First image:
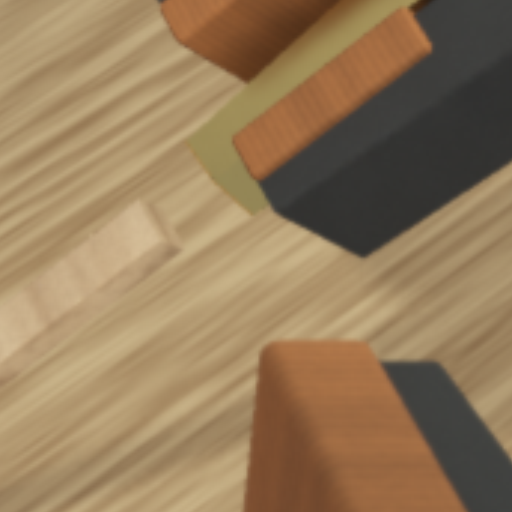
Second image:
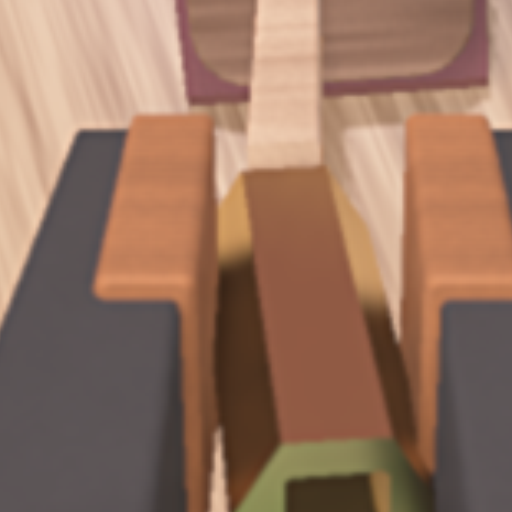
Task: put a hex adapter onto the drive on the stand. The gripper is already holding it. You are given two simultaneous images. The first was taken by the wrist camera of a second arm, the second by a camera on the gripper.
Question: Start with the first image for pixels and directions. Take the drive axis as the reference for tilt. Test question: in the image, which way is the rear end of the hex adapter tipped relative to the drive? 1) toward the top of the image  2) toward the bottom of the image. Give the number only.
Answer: 1
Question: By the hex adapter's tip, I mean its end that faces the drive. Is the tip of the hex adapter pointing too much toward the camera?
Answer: Yes
